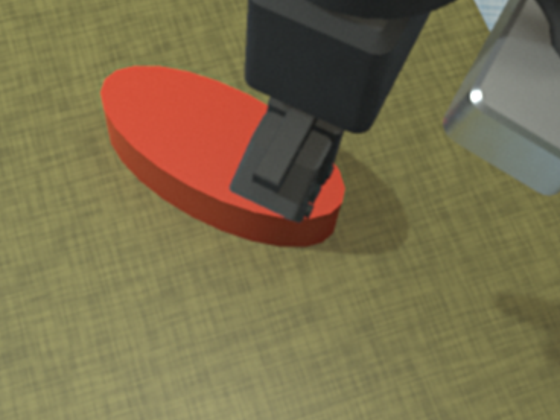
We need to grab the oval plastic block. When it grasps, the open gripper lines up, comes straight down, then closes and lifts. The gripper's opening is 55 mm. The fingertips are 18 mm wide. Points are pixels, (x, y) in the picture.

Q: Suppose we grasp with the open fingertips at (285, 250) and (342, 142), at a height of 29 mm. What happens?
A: It's held firmly, and lifts cleanly.
